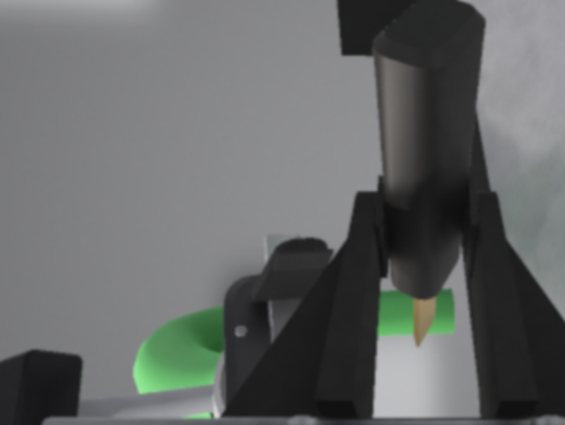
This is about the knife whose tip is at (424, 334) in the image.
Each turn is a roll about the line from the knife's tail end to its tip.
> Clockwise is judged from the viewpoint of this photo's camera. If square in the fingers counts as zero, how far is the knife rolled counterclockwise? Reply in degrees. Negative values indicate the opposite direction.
-28
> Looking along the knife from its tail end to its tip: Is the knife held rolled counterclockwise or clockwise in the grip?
clockwise
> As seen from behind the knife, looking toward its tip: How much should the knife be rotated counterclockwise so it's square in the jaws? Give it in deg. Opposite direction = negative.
28
